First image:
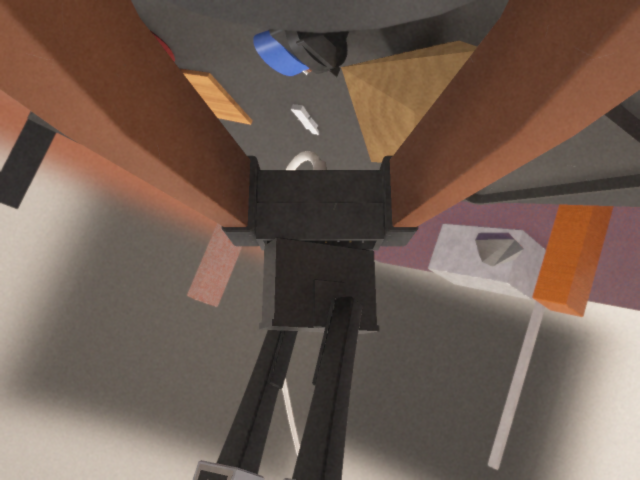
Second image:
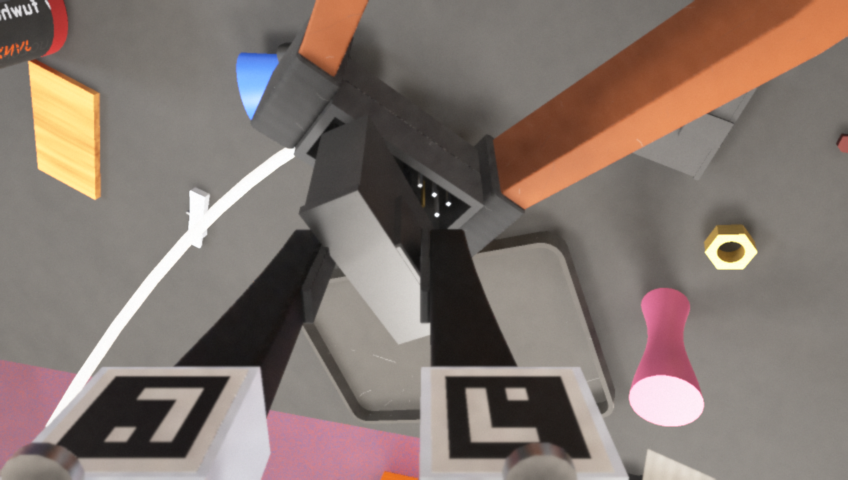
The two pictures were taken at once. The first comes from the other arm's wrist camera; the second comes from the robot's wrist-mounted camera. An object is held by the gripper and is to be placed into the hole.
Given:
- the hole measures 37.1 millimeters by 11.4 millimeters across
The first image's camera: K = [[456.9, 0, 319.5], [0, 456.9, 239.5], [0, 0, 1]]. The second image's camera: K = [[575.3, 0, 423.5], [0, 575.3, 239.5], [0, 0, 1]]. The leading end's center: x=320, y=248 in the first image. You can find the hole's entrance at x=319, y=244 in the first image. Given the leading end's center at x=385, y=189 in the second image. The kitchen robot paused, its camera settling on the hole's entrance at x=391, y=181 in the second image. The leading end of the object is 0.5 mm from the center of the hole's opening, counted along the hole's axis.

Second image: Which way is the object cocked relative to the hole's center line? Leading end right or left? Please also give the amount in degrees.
1° left
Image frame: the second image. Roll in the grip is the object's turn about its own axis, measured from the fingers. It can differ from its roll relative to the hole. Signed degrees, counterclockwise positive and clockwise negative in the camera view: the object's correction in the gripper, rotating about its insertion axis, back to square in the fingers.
-24°
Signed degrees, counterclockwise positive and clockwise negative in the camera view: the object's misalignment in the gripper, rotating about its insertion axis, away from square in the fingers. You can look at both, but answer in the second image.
24°
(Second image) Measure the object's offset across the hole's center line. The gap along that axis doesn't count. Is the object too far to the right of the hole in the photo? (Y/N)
N
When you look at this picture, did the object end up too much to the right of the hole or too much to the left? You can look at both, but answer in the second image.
left
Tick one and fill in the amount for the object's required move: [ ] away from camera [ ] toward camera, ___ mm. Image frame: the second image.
Toward camera, 2 mm
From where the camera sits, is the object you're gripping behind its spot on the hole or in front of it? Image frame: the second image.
Behind
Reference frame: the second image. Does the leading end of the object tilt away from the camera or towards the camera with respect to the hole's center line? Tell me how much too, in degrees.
1° away
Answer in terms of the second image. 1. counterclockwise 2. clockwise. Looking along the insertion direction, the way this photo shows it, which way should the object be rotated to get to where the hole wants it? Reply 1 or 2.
1
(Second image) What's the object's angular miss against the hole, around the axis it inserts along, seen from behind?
27 degrees clockwise
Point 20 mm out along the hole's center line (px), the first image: x=319, y=304
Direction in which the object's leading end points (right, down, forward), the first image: [0.00, -0.96, 0.29]
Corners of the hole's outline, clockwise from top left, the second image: x=334, y=116, x=471, y=206, x=439, y=235, x=305, y=153
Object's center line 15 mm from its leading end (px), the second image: x=383, y=232
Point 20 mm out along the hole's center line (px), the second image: x=387, y=241
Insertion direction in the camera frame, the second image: [0.00, -0.67, 0.75]
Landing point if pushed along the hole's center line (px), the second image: x=385, y=188
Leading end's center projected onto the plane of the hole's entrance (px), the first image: x=320, y=246
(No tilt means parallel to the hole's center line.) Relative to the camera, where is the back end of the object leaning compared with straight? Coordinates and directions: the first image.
Toward the camera
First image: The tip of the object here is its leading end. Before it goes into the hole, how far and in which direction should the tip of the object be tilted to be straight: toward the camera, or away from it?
2° toward the camera
